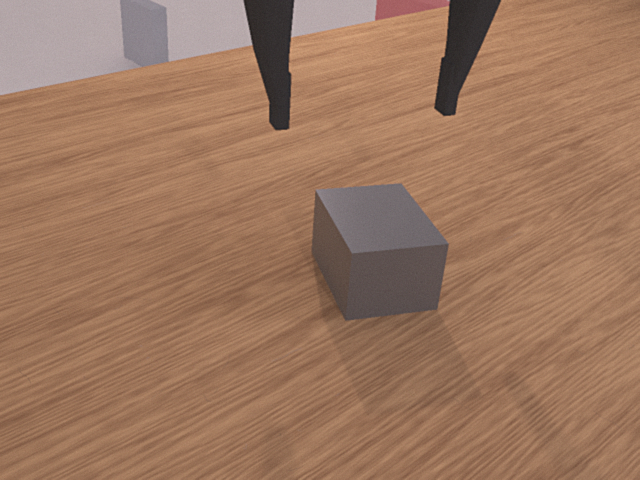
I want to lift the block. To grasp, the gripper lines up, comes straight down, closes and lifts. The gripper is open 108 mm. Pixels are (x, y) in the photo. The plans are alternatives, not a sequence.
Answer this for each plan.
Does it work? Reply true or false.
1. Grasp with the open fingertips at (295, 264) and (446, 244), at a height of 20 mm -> true
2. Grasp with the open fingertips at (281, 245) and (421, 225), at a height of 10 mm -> true
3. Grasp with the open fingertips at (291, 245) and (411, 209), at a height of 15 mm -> false
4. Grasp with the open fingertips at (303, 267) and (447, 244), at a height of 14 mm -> true
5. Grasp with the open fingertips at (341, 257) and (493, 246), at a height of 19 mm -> false
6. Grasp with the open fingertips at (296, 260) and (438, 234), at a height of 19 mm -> true
